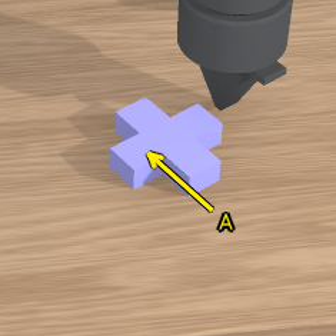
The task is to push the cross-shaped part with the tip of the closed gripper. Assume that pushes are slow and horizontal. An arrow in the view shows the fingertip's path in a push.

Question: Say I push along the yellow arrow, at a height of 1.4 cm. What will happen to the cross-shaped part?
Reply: It slides, and turns clockwise by about 15° (seen from above).
